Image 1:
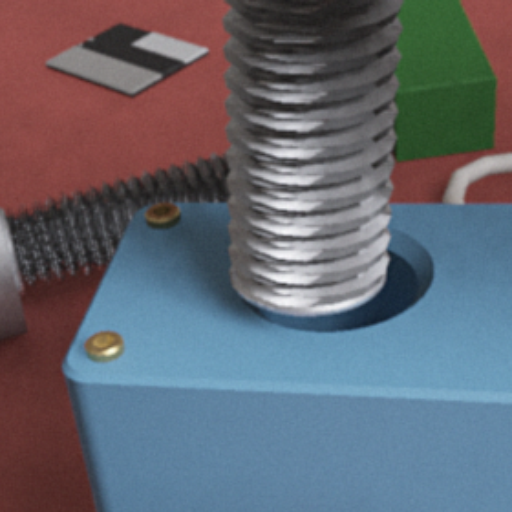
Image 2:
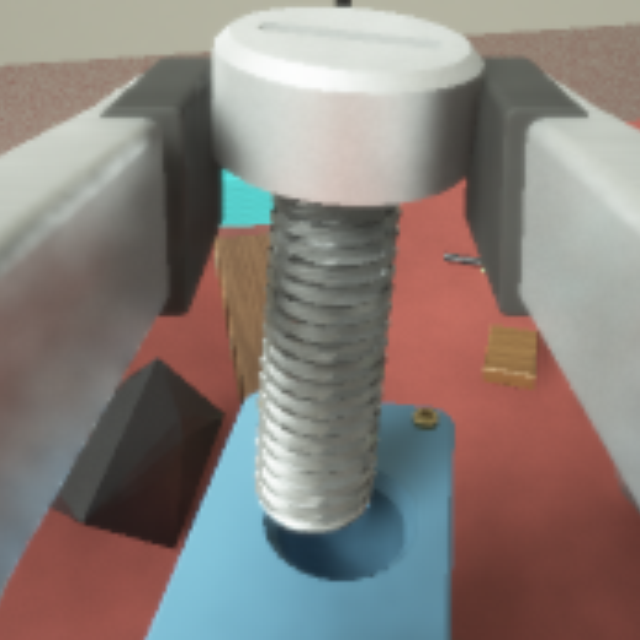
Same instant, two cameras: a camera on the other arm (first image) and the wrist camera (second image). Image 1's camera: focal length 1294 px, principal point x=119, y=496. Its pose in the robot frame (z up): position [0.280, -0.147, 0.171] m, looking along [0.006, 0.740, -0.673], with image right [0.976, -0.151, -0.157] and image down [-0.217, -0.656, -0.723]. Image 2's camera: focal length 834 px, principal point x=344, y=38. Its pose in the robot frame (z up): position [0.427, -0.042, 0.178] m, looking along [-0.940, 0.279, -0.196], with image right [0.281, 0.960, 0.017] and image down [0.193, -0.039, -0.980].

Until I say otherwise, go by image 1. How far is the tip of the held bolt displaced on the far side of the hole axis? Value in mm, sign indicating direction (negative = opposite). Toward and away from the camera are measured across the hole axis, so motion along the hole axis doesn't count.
-4

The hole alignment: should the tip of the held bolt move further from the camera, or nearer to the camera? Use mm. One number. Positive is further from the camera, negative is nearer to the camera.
4

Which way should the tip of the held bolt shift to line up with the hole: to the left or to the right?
Right

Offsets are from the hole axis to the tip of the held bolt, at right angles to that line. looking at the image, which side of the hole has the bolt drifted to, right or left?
left

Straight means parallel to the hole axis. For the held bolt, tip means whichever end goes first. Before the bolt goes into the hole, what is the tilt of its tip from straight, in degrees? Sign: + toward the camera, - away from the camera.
+3°

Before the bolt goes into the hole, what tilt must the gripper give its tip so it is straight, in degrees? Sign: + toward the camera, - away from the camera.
-3°

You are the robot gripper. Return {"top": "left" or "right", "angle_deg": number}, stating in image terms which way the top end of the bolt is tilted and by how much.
{"top": "right", "angle_deg": 4}

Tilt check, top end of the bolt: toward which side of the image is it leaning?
Right
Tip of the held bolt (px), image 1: x=308, y=277
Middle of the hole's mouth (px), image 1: x=334, y=274
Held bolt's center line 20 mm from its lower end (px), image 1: x=310, y=128
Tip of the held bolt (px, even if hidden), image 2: x=313, y=487
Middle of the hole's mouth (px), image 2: x=341, y=516
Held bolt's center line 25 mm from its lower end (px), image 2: x=324, y=358
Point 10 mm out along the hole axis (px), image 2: x=342, y=463
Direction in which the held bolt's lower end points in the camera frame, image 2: [-0.08, 0.96, 0.26]
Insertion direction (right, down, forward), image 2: [-0.02, 0.98, 0.20]
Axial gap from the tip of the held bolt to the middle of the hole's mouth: 3 mm
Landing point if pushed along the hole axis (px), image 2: x=313, y=501
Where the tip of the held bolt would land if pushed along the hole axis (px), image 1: x=309, y=296

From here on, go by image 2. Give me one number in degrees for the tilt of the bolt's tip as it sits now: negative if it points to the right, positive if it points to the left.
+3°

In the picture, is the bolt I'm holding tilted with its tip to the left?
Yes
